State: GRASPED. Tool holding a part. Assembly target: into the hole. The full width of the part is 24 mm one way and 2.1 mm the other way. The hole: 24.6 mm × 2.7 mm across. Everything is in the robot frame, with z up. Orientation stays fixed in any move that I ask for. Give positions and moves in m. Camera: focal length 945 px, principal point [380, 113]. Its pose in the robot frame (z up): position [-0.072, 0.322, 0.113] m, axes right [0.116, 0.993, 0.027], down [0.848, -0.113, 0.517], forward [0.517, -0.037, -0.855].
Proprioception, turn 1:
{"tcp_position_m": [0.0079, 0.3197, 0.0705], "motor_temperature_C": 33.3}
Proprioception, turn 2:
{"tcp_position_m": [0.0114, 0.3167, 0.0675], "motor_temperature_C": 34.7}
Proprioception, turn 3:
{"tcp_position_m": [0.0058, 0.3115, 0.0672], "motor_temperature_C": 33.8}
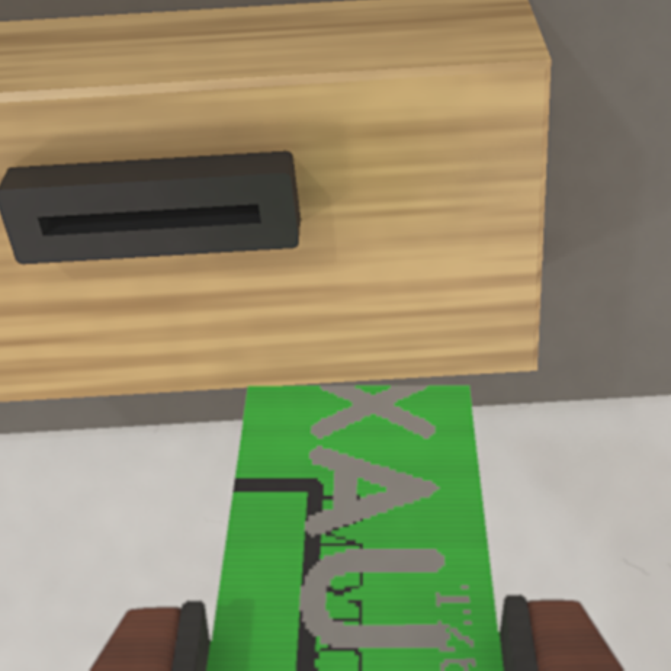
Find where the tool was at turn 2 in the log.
[0.0114, 0.3167, 0.0675]

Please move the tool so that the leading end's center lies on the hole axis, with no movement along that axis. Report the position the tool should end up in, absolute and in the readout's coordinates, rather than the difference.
[-0.0113, 0.2903, 0.0672]

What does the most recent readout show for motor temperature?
33.8 C

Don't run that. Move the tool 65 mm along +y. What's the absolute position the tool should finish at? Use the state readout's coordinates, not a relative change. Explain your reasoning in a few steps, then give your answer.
Now at [0.0058, 0.3115, 0.0672]
Move by [0.0000, 0.0650, 0.0000]
x: 0.0058 + 0.0000 = 0.0058
y: 0.3115 + 0.0650 = 0.3765
z: 0.0672 + 0.0000 = 0.0672
Answer: [0.0058, 0.3765, 0.0672]
